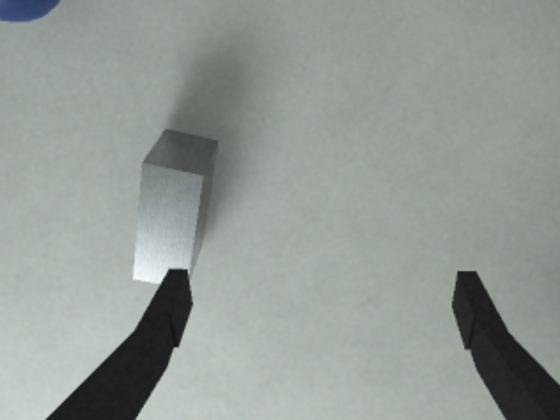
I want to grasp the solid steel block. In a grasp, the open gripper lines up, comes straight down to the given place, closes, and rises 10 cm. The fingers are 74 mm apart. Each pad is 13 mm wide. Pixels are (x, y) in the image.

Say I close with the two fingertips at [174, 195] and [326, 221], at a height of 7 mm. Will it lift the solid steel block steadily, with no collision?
No
